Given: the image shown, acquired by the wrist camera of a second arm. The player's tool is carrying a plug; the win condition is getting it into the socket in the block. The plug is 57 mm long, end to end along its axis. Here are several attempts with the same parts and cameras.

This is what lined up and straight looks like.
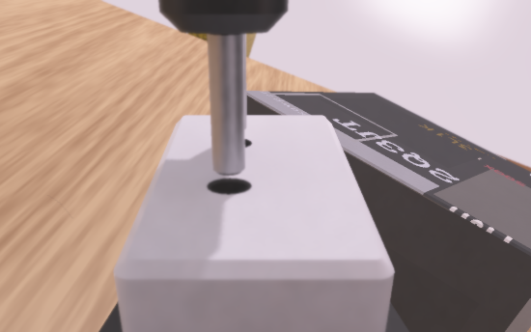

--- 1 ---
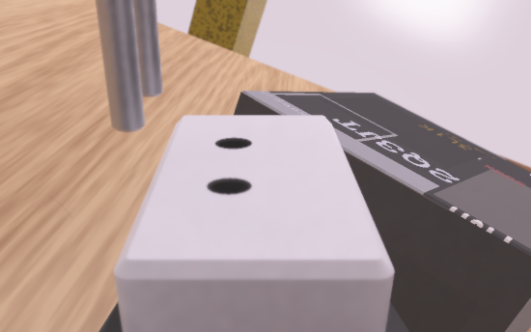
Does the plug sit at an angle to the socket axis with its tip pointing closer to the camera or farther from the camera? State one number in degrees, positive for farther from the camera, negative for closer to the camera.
0
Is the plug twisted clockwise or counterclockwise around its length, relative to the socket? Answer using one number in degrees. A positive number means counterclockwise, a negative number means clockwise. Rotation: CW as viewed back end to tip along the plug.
1
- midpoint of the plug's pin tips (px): (140, 109)

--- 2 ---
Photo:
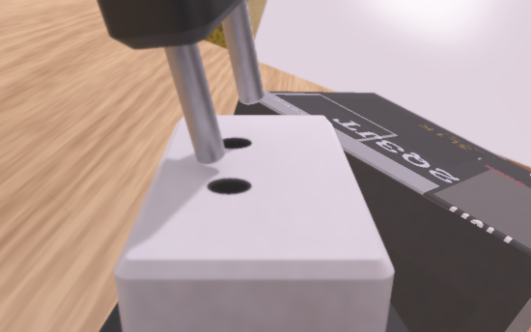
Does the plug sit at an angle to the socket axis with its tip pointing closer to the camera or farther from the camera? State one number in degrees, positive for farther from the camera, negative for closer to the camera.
9
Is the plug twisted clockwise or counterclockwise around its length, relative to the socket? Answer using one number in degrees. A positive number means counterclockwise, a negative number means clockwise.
-19
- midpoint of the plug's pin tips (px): (233, 127)

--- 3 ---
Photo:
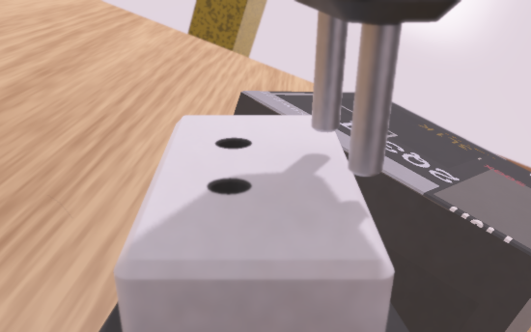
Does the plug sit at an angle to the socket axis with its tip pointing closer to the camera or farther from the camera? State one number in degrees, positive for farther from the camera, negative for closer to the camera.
0
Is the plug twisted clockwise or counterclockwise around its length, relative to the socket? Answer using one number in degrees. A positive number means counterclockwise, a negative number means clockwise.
9
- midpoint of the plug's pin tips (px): (342, 148)

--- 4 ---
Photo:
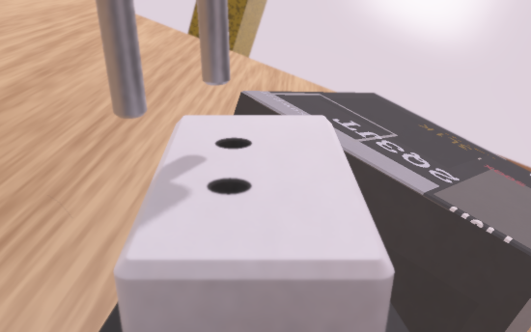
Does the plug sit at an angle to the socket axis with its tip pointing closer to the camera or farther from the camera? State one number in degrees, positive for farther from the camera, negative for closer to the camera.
2
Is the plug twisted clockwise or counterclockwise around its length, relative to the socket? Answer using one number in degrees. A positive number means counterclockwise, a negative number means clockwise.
-33
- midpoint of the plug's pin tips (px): (177, 97)

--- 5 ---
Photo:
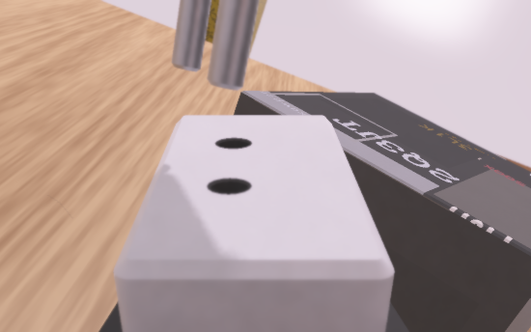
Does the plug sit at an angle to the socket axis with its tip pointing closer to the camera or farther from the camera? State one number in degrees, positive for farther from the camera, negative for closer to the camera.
-8
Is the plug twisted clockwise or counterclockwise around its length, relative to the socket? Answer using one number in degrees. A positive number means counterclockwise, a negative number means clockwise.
20
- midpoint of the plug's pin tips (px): (202, 77)

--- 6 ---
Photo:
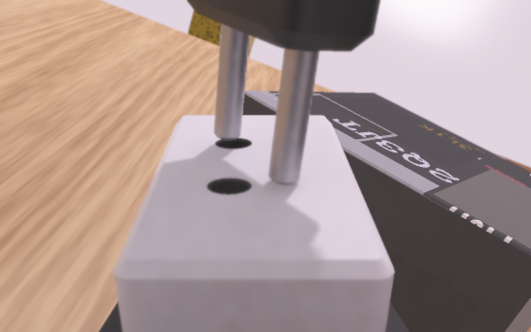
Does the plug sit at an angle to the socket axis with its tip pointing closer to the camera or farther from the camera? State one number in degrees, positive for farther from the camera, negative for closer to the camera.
0
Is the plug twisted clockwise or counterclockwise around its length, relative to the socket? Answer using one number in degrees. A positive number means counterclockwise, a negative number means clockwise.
27
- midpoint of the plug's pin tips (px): (252, 156)

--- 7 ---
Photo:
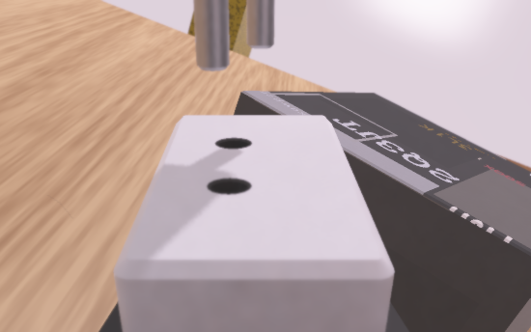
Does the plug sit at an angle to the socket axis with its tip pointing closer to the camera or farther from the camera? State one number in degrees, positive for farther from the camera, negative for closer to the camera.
0
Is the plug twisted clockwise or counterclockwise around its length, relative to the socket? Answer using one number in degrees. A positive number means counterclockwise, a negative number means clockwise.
-20
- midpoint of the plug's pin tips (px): (239, 56)
